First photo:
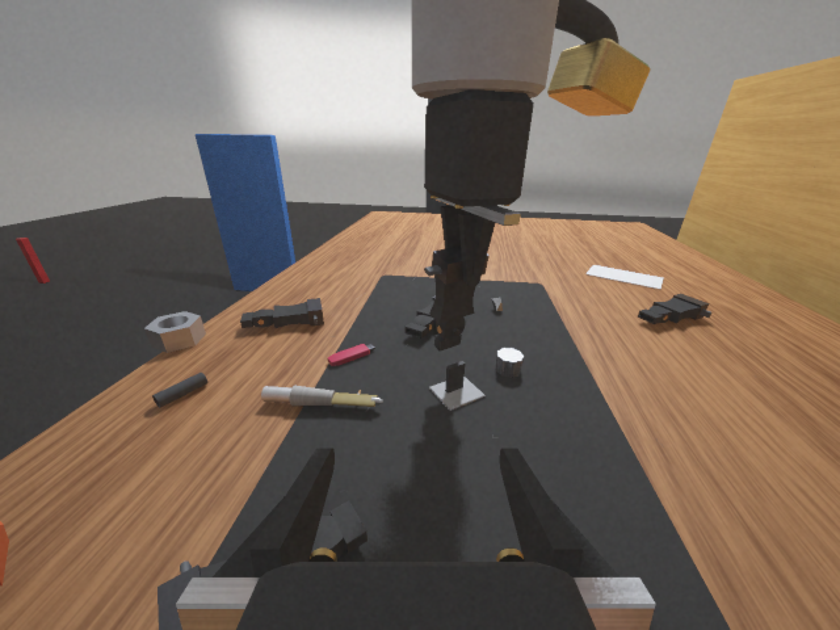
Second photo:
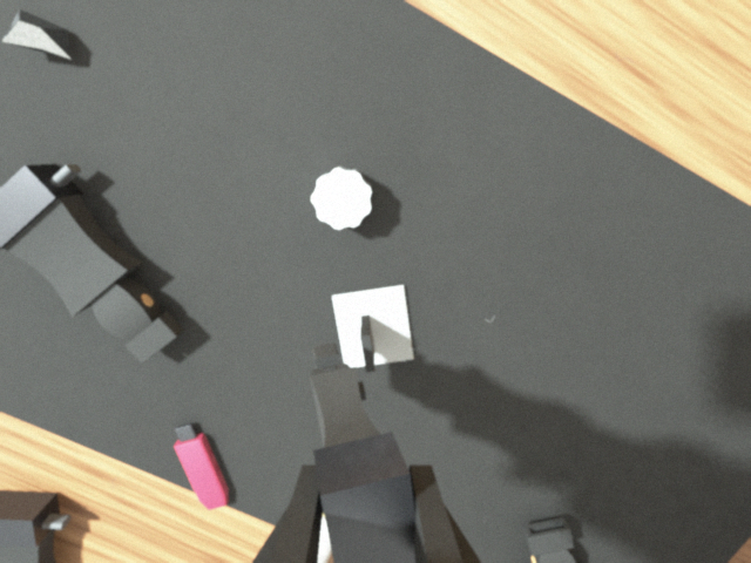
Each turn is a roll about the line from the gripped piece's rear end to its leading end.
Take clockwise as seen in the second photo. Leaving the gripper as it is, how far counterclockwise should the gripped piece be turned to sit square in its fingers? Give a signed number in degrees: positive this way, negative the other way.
-8
